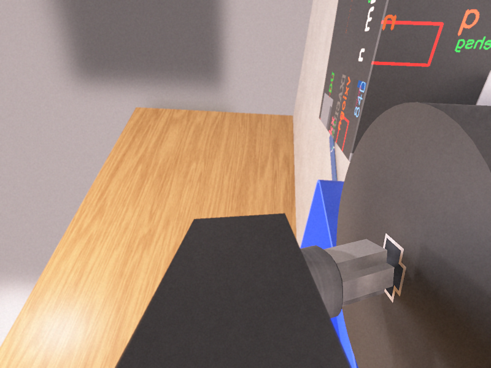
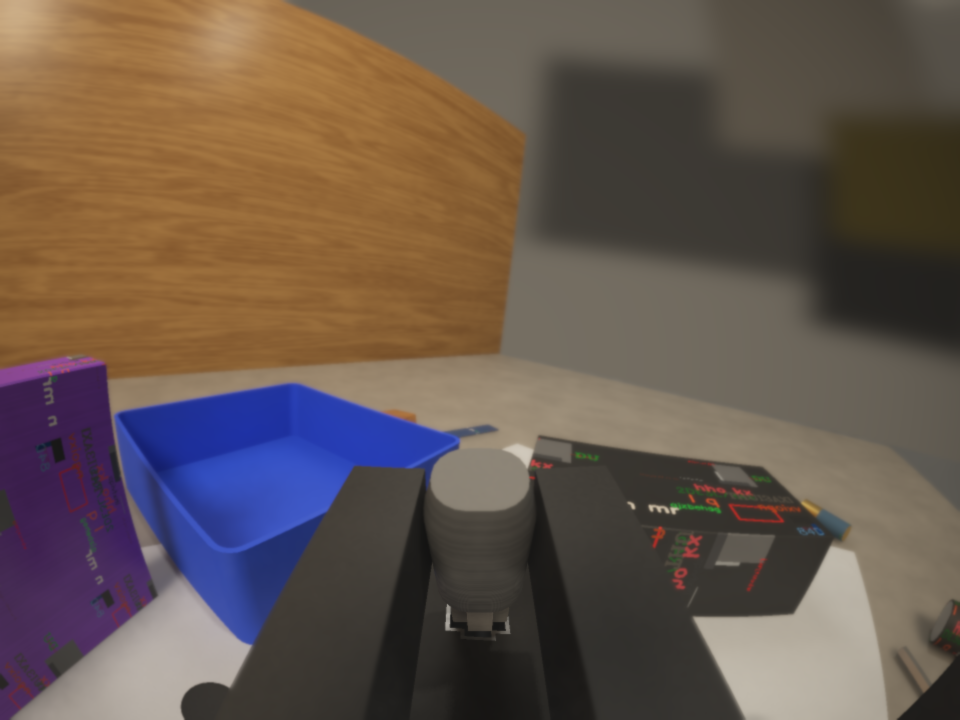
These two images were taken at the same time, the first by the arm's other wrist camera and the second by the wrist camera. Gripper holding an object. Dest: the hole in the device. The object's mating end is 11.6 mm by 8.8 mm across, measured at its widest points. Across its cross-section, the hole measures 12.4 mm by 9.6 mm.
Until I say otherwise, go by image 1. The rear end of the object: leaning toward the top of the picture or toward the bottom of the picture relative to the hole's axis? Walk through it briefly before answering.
Leading end at (375, 265)
10 mm back along its center line: (342, 274)
If it were straight, that would be at (335, 261)
The difference has a component of 11.9 px toward the bottom of the picture
At about 4.21 px/mm, that's 11.9 / 4.21 = 2.8 mm
Its rear end leans asin(2.8 / 10) = 16° that way, so its leading end points toward the top of the picture
Answer: Down
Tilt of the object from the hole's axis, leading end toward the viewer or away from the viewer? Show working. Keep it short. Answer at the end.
If it were straight, the object would be seen about 67° from end-on
It's seen about 51° from end-on
Its rear end leans 67 - 51 = 16° toward the viewer, so its leading end points away from the viewer
Answer: Away
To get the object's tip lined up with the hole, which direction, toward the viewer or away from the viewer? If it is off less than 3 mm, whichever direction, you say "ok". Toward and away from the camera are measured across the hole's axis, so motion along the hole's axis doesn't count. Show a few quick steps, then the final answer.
Image 1: leading end at (375, 265), hole at (389, 266)
Image 2: leading end at (480, 609), hole at (477, 618)
Let g be the gap along the axis, d the offset away from image 1's camera, and s the offset downward in image 1
s ≈ -0.1 mm
In image 1 it looks 3.0 mm out along the axis: 0.9 g + 0.43 d = 3.0
In image 2 it looks 0.2 mm across the axis (right is positive): -0.59 d - 0.81 s = 0.2
Solving: g = 3.4 mm, d = -0.2 mm
Answer: ok
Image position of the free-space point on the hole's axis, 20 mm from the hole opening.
(309, 259)
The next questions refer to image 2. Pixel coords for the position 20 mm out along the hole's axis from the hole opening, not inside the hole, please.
(489, 553)
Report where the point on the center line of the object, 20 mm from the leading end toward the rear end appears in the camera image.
(480, 570)
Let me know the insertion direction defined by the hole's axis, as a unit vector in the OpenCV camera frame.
[-0.12, 0.98, 0.16]
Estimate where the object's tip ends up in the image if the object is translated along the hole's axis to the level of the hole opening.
(478, 618)
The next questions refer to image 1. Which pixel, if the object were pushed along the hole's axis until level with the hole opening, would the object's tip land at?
(389, 266)
